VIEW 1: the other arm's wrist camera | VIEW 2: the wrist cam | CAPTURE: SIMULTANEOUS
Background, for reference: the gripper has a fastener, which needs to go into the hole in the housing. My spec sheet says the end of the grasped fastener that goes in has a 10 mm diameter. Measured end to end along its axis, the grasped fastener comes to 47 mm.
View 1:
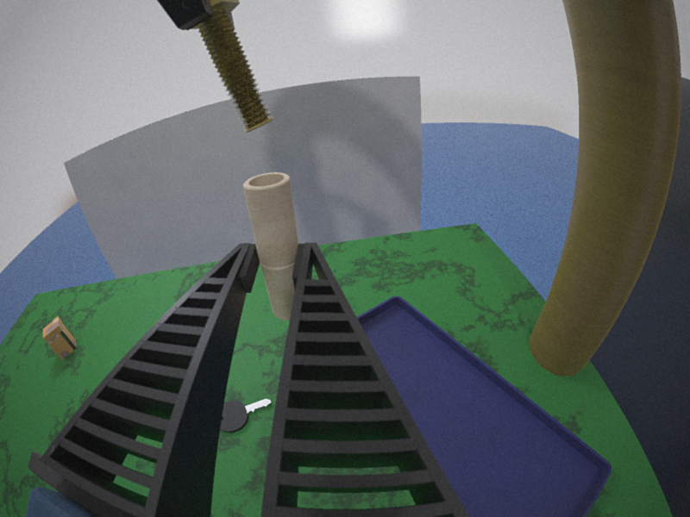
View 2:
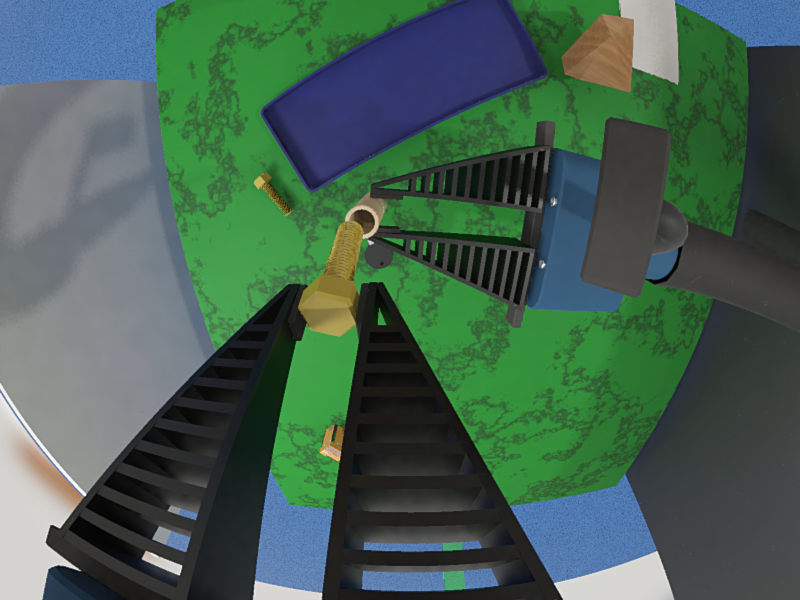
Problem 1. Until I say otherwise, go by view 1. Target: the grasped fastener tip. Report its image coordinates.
(259, 126)
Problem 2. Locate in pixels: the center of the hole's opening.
(266, 179)
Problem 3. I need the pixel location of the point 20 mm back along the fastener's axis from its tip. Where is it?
(233, 67)
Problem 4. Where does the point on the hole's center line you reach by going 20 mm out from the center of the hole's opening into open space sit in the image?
(257, 116)
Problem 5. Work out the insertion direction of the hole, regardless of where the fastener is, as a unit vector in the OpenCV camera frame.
[0.03, 0.82, 0.58]
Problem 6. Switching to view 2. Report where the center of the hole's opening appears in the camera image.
(361, 222)
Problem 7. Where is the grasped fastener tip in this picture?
(350, 231)
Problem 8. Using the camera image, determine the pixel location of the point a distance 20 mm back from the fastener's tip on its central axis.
(342, 261)
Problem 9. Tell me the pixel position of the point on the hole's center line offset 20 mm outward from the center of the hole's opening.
(355, 232)
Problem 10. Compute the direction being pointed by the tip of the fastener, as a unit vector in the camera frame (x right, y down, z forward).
[0.02, -0.66, 0.75]
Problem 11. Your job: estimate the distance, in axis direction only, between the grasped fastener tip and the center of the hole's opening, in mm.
17
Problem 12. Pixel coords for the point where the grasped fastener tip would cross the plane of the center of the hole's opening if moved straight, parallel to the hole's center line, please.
(357, 222)
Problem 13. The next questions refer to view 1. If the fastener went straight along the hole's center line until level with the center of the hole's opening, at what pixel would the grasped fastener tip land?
(266, 177)
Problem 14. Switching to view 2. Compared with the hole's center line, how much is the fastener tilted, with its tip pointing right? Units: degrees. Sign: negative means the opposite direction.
0
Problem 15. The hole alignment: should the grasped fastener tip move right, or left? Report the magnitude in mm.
2 mm right
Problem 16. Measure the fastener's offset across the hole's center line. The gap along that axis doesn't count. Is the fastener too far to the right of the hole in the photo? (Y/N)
N
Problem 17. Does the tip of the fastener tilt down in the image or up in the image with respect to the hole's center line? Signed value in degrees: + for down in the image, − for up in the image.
-17
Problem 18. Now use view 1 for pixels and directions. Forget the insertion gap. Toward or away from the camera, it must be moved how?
Toward the camera
